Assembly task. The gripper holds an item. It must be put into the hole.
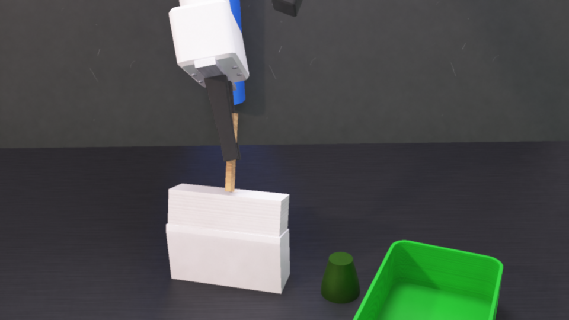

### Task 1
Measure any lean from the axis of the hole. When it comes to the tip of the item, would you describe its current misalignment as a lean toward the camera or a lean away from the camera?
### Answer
Toward
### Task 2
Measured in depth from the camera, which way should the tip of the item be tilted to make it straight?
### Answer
Away from the camera
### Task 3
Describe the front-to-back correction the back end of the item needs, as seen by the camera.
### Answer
Leaning toward the camera
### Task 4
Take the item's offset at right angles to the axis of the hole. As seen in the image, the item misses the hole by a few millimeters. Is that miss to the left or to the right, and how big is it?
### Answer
To the left, 3 mm
